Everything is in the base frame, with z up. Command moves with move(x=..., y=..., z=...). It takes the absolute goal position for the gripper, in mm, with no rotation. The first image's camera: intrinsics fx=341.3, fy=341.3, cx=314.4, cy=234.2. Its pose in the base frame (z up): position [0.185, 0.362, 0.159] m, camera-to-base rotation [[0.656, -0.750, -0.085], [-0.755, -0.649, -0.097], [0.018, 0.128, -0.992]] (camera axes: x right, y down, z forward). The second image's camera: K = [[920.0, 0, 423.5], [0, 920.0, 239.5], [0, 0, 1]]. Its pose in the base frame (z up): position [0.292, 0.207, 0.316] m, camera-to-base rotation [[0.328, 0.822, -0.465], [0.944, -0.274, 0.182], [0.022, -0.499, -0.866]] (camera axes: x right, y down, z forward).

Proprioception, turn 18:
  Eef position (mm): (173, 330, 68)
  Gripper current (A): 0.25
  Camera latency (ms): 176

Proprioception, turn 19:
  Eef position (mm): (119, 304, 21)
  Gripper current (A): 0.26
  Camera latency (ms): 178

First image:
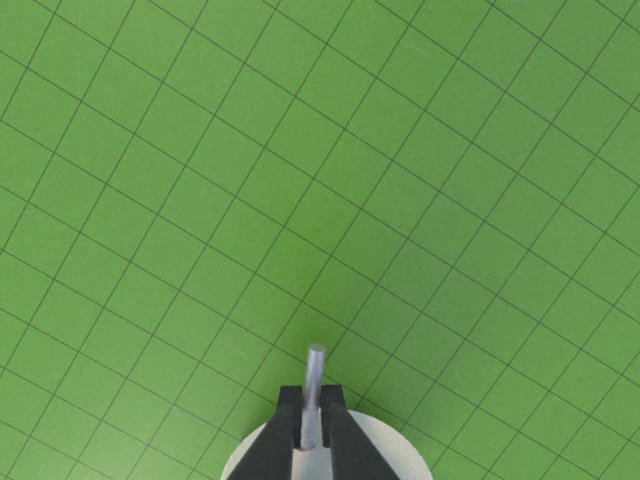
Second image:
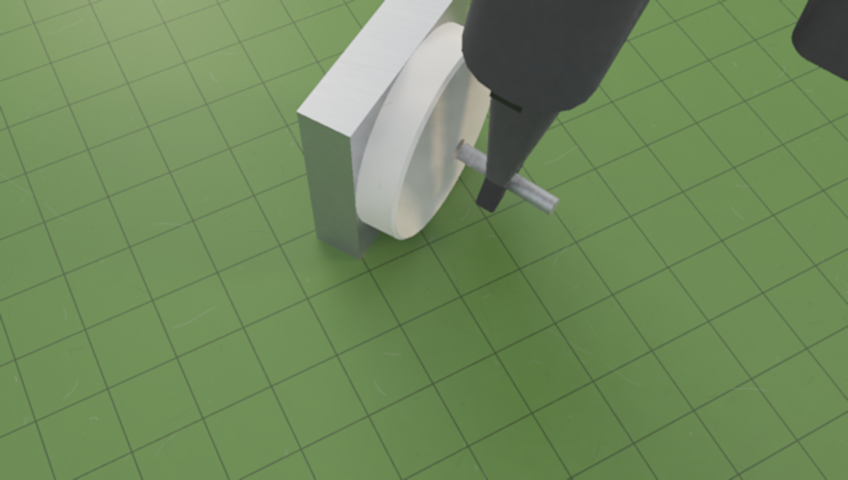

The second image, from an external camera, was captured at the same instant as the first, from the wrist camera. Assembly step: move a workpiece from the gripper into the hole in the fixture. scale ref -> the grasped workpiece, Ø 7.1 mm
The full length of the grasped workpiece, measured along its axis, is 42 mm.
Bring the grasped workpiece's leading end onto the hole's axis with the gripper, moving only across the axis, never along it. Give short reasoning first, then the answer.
Now at (119, 304, 21)
Move by (0, 1, -2)
x: 119 + 0 = 119
y: 304 + 1 = 305
z: 21 - 2 = 19
Answer: move(x=119, y=305, z=19)
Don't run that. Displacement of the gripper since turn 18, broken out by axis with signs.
(-54, -26, -47)
